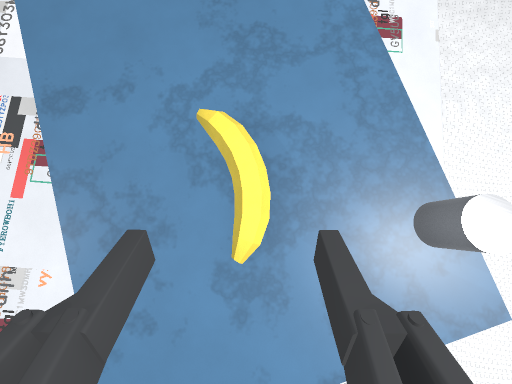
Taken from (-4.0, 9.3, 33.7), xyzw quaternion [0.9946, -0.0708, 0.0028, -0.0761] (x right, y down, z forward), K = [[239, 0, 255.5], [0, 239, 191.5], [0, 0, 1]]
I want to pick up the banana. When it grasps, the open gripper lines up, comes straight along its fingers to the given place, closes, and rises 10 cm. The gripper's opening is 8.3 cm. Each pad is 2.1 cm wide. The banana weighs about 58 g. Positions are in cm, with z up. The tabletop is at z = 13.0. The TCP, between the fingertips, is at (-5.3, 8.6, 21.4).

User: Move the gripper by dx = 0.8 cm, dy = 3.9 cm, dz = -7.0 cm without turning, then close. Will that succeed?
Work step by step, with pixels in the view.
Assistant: Open fingertips: (195, 190) and (296, 190)
Their height above the table: 1.4 cm
Way in: clear.
The fingers overlap it by 2.2 cm from their tips.
Width at the pads: 2.9 cm
Once gripped, the pads press on it head-on.
Weight: about 58 g
Center of mass: (241, 175)
The pads can hold that.
Answer: Yes
